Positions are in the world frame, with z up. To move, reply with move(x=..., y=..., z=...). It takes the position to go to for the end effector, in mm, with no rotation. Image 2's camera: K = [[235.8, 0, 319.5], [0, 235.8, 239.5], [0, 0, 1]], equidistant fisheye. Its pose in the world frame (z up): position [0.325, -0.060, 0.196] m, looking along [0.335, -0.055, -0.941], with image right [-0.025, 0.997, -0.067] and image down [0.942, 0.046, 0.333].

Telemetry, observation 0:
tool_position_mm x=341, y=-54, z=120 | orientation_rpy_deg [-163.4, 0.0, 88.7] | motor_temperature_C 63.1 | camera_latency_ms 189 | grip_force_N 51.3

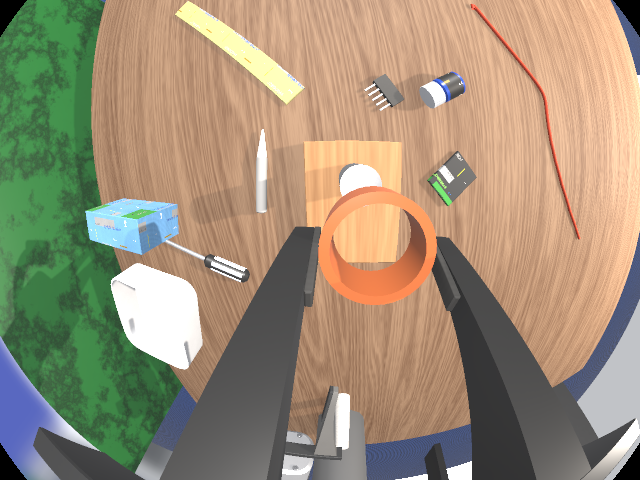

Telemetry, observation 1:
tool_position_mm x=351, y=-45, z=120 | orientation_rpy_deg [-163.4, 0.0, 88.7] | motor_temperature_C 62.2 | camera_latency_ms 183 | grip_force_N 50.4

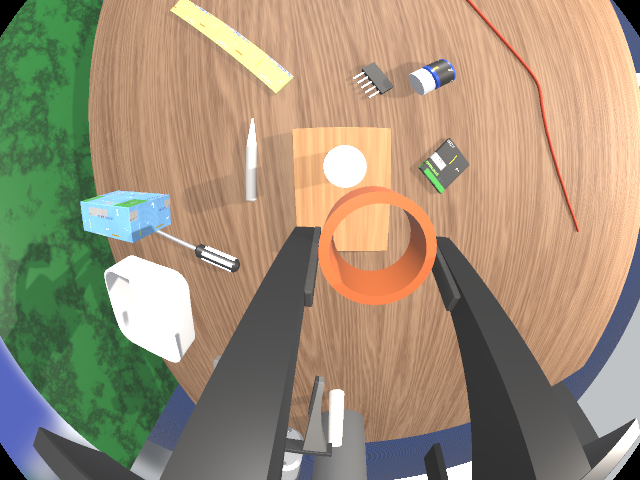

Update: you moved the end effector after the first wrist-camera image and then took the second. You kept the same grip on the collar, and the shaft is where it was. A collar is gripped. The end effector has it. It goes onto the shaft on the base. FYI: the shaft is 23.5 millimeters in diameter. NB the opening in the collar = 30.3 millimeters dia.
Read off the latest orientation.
[-163.4, 0.0, 88.7]
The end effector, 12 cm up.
move(x=351, y=-45, z=240)
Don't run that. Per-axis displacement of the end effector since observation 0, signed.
x=10, y=9, z=0
